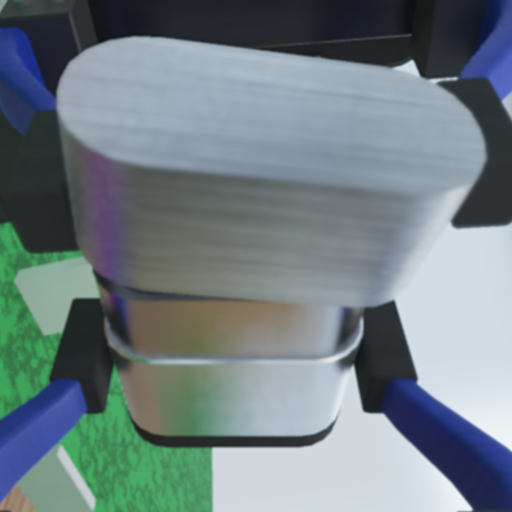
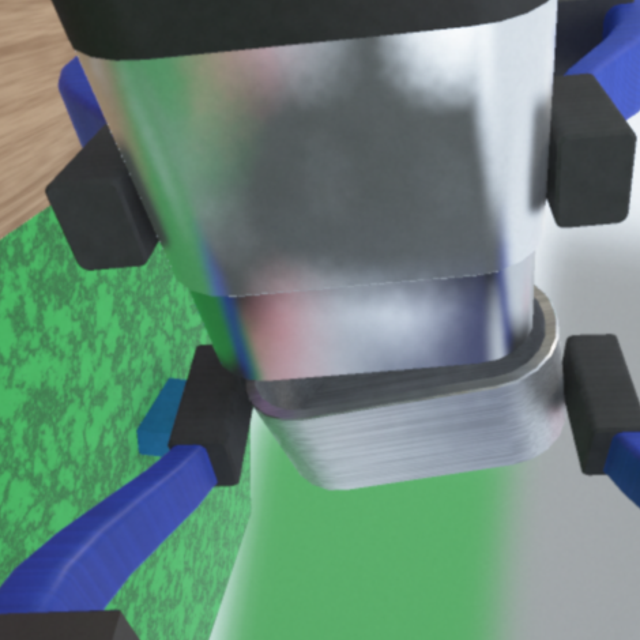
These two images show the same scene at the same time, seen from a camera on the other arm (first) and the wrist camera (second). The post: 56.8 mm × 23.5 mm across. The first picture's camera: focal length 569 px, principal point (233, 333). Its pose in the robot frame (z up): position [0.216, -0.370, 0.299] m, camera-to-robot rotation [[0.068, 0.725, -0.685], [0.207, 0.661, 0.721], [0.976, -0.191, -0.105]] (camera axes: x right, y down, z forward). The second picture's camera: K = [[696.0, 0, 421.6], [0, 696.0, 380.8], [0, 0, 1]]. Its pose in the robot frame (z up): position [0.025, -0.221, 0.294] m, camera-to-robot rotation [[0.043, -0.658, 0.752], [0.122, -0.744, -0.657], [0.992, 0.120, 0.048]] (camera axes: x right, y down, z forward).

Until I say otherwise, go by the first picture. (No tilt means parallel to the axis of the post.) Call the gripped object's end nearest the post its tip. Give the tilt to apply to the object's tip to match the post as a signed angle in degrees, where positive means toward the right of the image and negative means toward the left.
+8°
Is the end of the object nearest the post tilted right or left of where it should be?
left
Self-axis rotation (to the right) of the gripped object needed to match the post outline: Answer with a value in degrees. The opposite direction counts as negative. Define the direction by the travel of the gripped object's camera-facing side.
0
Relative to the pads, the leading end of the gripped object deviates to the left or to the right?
left
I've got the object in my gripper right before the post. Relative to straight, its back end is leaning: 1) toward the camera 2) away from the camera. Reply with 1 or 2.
1
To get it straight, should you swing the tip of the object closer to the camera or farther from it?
closer
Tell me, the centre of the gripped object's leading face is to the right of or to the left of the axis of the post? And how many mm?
right, 3.1 mm
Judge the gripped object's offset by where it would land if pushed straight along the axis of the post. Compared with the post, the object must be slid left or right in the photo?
Left
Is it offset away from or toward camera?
Toward
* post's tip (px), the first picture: (233, 256)
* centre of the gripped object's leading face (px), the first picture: (250, 236)
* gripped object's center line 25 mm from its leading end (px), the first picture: (276, 122)
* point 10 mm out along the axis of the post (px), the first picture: (233, 218)
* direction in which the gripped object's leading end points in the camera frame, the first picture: [-0.13, 0.53, 0.84]
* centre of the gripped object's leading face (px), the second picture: (395, 343)
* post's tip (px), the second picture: (373, 324)
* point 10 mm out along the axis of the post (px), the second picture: (380, 362)
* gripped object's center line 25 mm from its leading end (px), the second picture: (422, 416)
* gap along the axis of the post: 9.4 mm
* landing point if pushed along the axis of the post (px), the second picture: (390, 307)
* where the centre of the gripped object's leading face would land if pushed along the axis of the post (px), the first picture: (249, 271)
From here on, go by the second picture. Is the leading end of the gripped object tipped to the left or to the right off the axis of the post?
left
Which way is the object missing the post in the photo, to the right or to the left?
It's missing it to the right.
